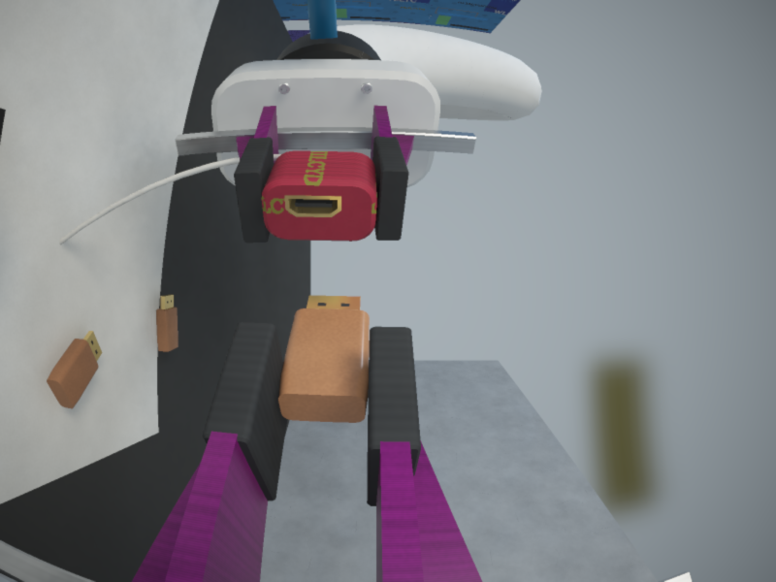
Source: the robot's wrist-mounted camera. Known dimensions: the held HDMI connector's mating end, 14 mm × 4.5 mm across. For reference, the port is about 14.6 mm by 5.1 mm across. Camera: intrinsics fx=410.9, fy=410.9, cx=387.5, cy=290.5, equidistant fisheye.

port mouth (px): (313, 206)
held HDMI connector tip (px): (335, 301)
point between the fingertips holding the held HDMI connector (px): (326, 366)
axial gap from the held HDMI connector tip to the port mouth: 25 mm
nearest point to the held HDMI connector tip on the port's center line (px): (303, 259)
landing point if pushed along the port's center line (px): (339, 246)
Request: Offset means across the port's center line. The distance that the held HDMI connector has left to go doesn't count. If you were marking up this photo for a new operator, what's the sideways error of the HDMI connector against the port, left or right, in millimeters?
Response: Right, 10 mm
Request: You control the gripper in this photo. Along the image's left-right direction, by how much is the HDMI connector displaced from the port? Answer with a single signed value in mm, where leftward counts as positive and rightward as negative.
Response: -10 mm
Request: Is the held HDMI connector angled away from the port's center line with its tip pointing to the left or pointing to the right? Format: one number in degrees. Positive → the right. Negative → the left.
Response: 3
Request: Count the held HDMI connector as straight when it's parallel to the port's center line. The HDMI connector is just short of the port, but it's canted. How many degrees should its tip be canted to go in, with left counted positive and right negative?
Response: +3°
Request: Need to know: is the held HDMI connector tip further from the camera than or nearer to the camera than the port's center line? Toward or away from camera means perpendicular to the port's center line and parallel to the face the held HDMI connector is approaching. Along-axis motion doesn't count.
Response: further
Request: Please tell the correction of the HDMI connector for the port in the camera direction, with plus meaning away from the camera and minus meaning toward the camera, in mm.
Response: -14 mm
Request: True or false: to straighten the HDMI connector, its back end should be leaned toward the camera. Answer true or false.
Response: false
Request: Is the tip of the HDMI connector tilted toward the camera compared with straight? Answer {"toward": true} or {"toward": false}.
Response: {"toward": false}
